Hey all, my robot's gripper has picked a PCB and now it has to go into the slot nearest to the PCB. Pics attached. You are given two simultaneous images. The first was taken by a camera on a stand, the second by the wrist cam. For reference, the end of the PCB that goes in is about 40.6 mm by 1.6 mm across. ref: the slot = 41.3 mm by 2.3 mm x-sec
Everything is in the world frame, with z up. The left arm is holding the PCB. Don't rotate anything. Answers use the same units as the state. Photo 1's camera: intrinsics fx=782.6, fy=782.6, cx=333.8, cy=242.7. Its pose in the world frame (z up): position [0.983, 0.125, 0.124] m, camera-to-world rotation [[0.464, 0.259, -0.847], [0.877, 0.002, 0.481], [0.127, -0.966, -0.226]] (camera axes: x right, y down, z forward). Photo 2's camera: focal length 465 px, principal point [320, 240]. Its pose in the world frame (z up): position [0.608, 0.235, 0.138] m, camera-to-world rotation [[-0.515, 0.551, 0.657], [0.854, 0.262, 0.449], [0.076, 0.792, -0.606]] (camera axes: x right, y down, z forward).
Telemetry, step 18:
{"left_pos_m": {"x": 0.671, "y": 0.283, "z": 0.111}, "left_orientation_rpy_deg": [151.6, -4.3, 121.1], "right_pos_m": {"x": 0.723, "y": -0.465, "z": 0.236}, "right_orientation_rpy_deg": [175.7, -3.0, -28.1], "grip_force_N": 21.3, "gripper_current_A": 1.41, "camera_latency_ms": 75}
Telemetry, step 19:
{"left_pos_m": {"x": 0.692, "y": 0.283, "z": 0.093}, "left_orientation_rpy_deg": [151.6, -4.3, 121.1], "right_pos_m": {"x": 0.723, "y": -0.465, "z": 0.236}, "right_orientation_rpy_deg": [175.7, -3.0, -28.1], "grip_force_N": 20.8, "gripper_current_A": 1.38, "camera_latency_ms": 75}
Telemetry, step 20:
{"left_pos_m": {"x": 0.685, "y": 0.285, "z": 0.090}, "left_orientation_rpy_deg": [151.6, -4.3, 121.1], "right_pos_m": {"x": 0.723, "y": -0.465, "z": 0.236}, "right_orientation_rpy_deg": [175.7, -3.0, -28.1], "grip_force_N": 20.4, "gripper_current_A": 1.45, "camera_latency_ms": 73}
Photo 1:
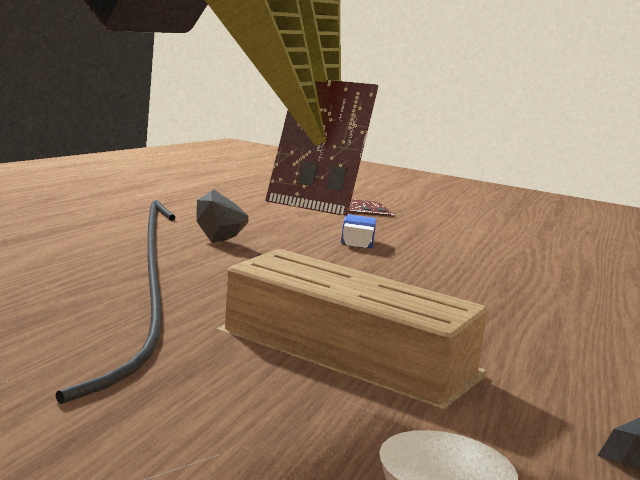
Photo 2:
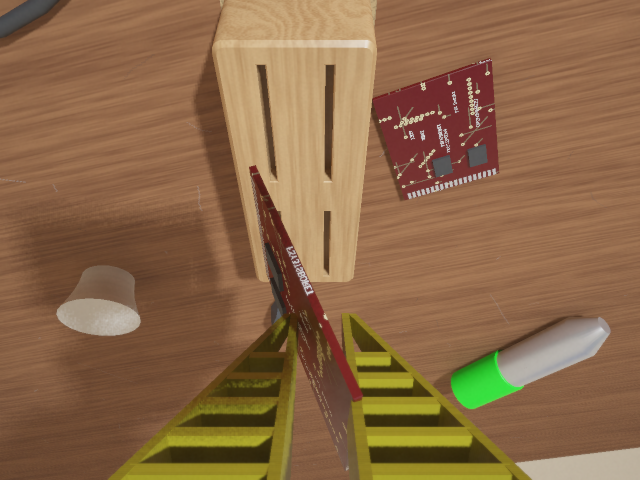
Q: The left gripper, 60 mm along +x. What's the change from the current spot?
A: {"x": 0.060, "y": 0.000, "z": 0.000}

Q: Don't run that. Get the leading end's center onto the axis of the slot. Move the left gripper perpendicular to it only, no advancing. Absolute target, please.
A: {"x": 0.681, "y": 0.282, "z": 0.090}
